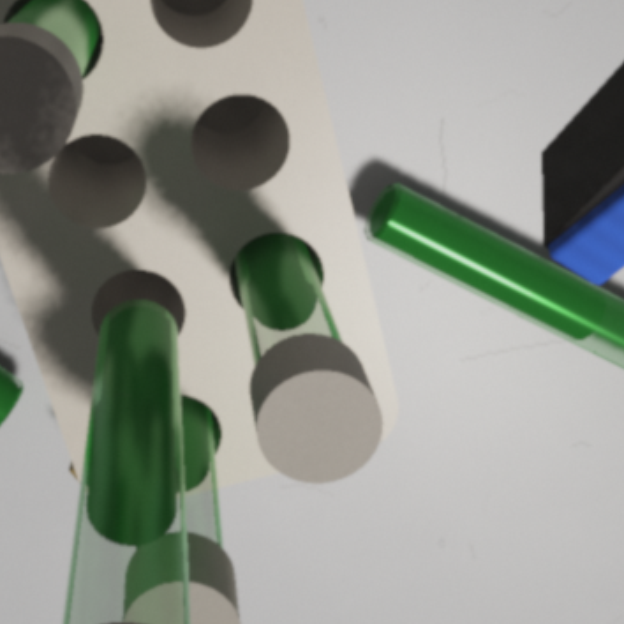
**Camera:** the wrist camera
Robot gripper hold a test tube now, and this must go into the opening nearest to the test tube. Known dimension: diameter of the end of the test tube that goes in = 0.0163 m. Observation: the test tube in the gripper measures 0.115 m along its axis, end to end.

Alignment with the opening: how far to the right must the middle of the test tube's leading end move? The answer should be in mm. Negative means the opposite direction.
-0.3
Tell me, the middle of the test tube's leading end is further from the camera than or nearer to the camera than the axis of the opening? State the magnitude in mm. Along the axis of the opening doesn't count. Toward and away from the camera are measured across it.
1.8 mm further
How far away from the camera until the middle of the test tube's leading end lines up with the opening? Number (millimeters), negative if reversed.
-1.8
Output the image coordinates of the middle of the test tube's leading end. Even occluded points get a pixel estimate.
[138, 333]
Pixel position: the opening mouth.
[138, 313]
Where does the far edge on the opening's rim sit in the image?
[136, 356]
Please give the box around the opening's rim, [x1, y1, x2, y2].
[91, 269, 185, 356]
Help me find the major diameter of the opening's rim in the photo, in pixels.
94
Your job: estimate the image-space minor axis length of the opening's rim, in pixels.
86
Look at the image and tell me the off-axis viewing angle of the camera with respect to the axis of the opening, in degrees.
23
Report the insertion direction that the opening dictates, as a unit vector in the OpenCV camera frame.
[-0.01, -0.30, 0.95]
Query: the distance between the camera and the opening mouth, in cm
22.6 cm
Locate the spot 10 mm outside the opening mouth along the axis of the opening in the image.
[137, 332]
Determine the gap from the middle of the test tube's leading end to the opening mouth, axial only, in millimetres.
6.4
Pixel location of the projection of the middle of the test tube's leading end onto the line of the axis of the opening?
[137, 325]
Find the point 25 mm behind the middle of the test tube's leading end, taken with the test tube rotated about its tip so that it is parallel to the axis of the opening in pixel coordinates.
[136, 389]
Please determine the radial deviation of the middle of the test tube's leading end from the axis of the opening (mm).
1.8
